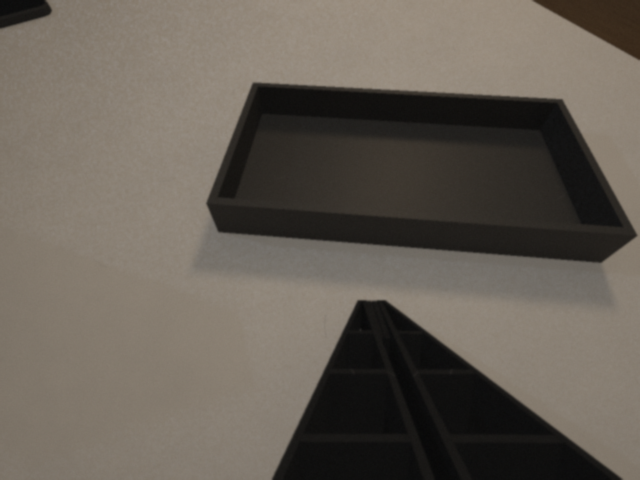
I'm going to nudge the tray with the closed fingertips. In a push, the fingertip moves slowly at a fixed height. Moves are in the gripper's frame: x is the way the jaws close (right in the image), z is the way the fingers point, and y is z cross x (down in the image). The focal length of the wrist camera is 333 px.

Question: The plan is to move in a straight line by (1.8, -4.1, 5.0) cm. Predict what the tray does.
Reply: It slides along with almost no turn.

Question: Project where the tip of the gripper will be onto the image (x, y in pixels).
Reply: (395, 194)

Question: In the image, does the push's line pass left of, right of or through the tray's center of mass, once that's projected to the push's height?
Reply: Through it
